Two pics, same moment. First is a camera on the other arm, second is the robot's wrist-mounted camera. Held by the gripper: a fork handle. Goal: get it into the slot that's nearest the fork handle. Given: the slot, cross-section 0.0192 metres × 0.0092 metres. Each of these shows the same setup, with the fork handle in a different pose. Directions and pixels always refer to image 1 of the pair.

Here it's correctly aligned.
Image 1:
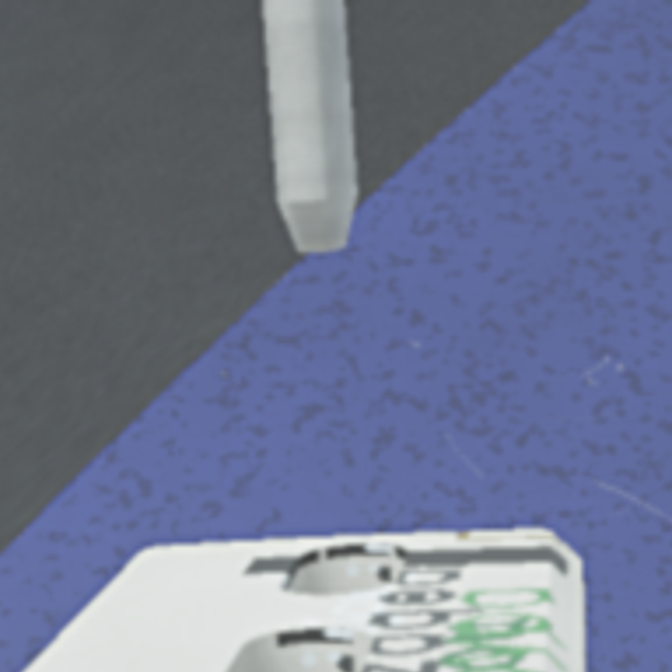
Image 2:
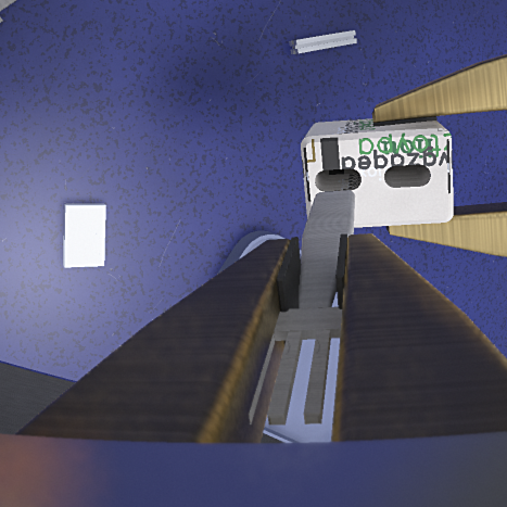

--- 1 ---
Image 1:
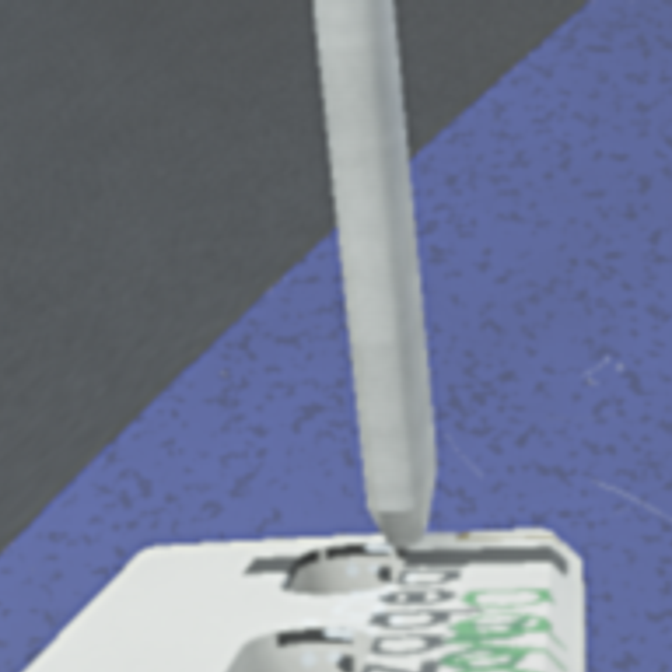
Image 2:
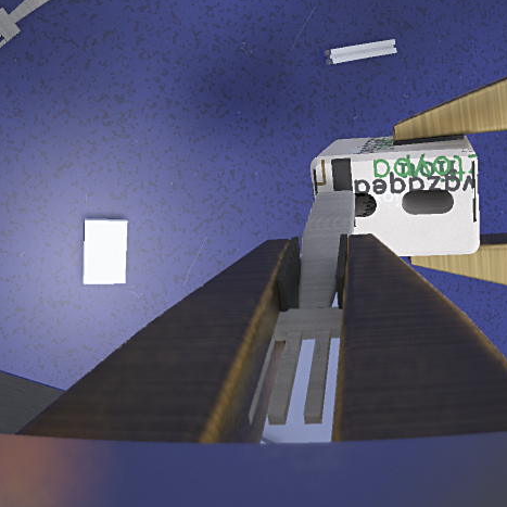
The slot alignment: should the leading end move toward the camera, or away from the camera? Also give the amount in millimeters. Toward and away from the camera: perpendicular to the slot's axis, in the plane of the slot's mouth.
Toward, 4.6 mm

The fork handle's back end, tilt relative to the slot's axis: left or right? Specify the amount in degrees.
Left, 2°

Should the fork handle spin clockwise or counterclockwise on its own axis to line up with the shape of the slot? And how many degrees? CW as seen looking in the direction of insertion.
Counterclockwise, 1°

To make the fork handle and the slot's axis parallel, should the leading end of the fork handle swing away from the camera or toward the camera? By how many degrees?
Toward, 6°

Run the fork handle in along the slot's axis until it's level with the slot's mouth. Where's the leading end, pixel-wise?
(409, 551)

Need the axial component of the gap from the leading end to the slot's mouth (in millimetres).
1.7 mm

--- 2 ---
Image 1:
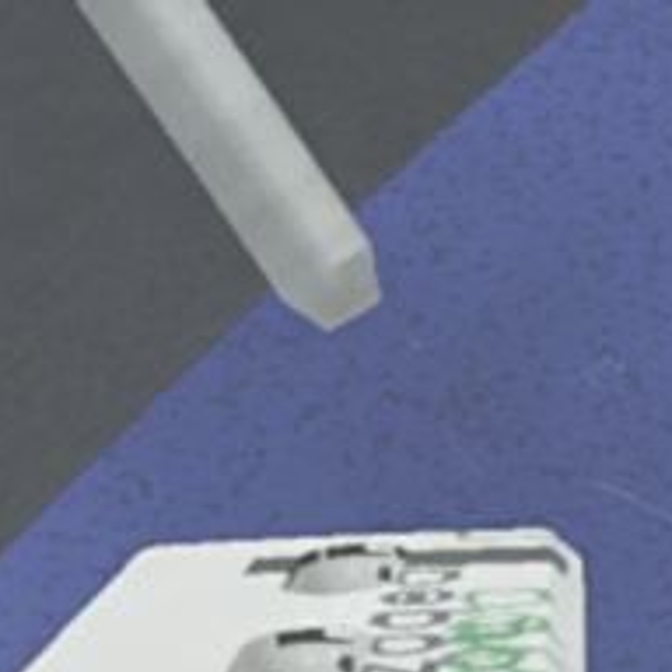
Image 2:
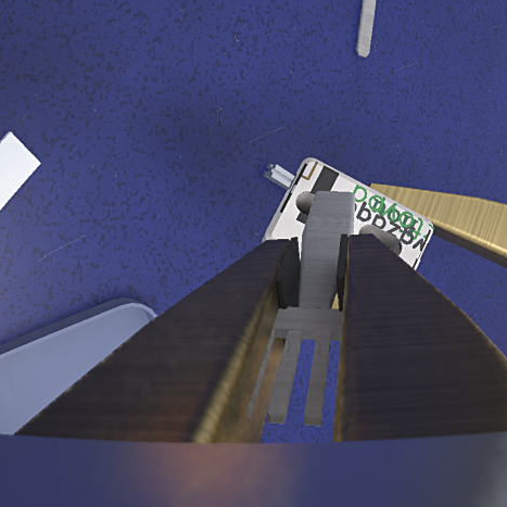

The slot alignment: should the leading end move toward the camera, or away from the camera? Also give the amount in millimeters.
Away, 2.6 mm

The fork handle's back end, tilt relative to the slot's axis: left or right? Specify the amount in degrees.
Left, 29°

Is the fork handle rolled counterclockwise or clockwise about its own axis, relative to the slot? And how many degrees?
Counterclockwise, 26°

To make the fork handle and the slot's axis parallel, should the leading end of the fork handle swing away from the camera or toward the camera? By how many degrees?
Away, 3°

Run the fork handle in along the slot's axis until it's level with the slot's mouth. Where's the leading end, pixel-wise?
(371, 572)

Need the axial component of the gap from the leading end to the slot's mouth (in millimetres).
20.3 mm
